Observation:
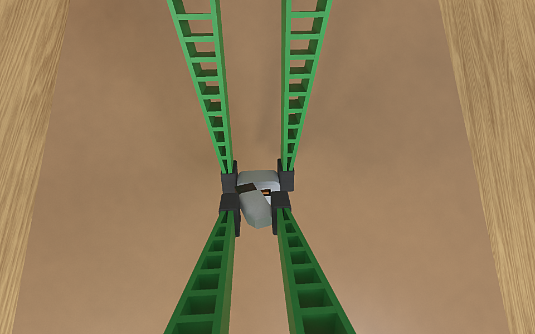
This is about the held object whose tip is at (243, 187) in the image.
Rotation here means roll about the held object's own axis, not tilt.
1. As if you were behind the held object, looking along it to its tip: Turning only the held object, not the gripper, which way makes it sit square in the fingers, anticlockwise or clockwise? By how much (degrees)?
1° anticlockwise
